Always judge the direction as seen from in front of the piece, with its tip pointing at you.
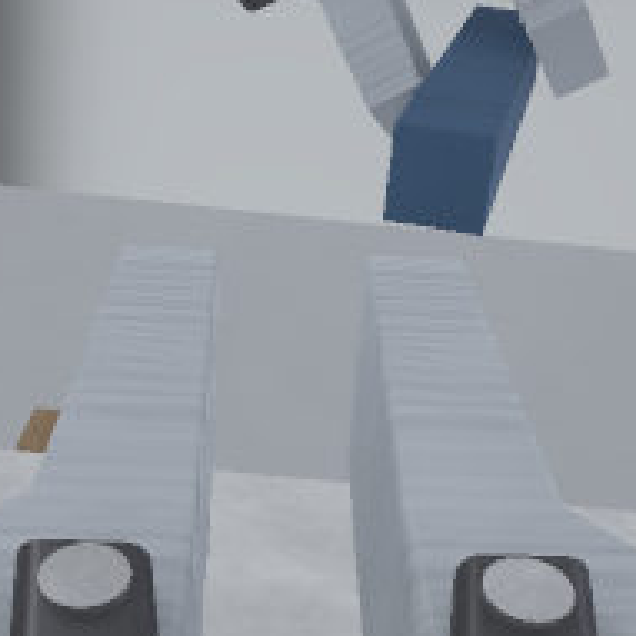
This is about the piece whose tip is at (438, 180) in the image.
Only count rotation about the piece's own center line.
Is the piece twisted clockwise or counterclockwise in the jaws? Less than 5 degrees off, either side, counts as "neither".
Clockwise

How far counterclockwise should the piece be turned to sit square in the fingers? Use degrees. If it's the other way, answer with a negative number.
+32
